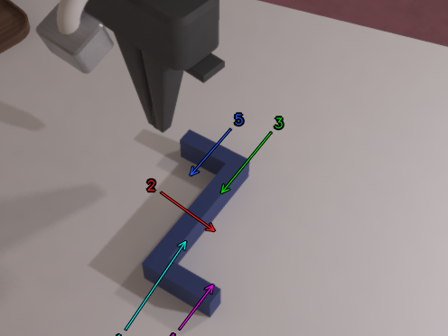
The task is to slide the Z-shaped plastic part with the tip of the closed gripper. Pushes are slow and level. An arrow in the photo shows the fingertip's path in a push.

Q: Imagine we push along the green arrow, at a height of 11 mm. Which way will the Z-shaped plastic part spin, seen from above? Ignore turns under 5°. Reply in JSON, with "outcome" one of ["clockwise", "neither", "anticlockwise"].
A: {"outcome": "neither"}
